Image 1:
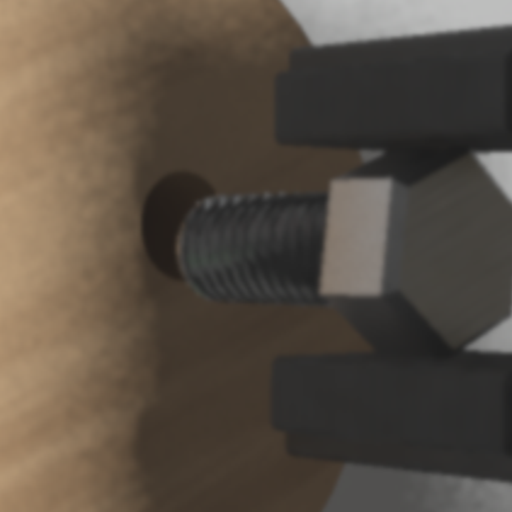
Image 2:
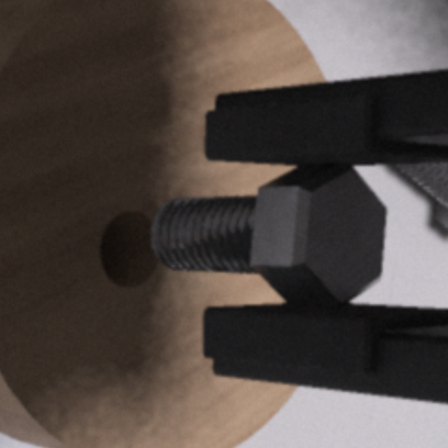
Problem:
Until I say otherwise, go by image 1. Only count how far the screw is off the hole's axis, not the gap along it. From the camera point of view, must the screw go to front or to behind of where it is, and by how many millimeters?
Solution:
To behind, 2 mm
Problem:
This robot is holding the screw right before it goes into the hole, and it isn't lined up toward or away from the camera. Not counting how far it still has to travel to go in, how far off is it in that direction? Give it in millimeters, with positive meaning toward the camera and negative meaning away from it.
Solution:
+2 mm
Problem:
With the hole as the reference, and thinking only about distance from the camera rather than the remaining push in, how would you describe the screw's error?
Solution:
Closer to the camera than the target
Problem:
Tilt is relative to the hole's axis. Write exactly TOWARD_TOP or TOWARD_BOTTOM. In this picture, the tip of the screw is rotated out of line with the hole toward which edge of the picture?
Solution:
TOWARD_TOP
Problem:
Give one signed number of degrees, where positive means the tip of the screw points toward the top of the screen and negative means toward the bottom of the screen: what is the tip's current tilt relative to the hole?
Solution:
2
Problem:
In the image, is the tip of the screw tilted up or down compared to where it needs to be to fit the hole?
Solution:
up
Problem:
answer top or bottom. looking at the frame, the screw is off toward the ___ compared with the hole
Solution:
bottom
